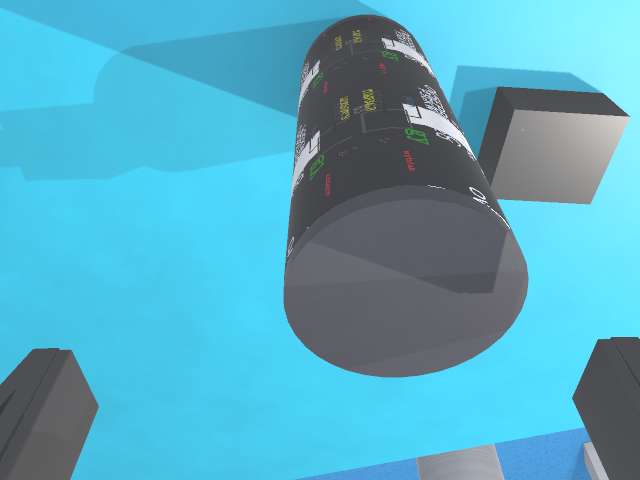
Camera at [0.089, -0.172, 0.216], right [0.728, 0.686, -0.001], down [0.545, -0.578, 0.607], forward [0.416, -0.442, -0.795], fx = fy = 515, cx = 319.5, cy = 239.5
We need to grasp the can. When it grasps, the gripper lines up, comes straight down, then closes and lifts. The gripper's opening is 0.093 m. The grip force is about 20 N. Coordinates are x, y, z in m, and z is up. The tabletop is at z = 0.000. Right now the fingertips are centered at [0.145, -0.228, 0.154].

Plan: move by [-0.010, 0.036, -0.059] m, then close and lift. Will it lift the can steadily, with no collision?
No.

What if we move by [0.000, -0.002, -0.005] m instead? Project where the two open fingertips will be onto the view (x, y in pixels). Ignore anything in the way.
[91, 361] and [561, 352]

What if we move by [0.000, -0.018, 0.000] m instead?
[43, 419] and [499, 411]

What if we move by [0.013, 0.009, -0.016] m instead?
[190, 324] and [624, 315]

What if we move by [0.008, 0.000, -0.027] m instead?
[160, 298] and [553, 290]
